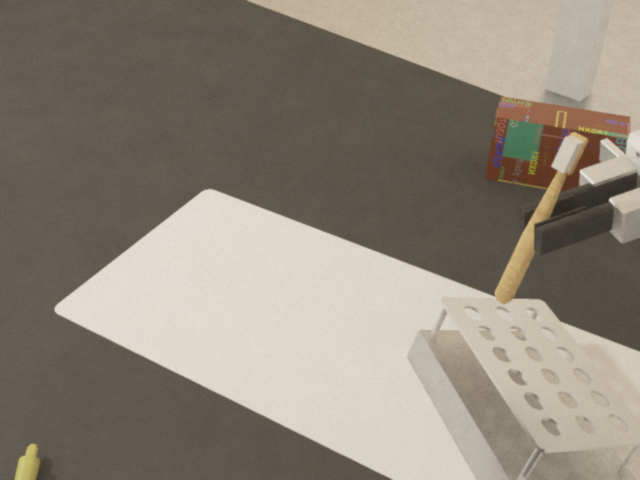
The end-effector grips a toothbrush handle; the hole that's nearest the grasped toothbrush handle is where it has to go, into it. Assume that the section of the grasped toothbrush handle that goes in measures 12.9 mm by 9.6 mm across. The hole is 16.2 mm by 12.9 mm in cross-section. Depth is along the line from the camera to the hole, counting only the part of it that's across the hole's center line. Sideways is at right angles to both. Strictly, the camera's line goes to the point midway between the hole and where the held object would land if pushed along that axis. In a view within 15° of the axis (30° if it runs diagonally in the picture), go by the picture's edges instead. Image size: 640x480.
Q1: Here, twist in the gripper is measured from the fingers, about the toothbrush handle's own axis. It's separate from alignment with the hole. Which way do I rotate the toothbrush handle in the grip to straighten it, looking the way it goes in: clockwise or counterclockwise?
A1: clockwise
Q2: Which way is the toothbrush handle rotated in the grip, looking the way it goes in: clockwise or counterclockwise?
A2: counterclockwise
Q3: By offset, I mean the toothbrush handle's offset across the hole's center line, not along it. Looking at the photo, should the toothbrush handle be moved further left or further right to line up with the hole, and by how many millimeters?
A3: Further right, 2 mm
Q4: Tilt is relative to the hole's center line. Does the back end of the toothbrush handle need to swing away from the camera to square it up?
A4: No
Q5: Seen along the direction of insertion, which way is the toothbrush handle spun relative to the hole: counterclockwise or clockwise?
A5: It's spun counterclockwise.
